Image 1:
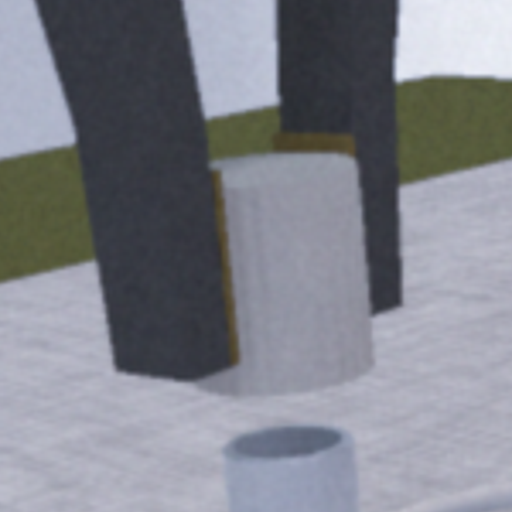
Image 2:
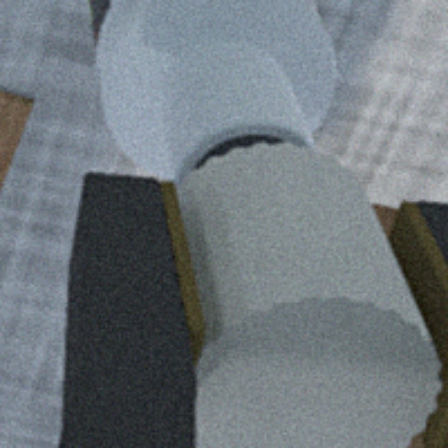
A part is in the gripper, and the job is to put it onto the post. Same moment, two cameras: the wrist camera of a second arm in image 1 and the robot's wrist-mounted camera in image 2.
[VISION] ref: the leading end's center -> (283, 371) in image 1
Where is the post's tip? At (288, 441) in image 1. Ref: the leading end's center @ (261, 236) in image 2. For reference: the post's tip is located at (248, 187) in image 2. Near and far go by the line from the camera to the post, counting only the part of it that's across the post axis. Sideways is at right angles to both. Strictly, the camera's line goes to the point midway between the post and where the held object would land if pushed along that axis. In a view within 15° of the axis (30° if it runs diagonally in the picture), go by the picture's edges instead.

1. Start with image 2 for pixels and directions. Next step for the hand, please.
It's lined up and straight, so slide it straight on.
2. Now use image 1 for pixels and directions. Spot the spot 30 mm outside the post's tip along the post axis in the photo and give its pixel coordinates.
(264, 205)
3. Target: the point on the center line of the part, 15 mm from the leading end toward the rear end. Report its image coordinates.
(271, 253)
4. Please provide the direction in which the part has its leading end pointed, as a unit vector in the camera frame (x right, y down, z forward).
[0.07, 0.96, 0.27]
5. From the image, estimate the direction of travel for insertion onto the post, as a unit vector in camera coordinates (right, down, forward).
[0.06, 0.96, 0.27]
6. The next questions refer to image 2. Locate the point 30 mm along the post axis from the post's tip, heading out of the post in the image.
(301, 363)
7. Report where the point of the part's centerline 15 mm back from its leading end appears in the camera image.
(287, 325)
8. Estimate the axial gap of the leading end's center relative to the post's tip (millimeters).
9.1
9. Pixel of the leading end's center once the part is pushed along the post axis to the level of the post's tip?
(247, 189)
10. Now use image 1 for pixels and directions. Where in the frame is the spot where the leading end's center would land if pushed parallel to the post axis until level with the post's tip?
(290, 442)
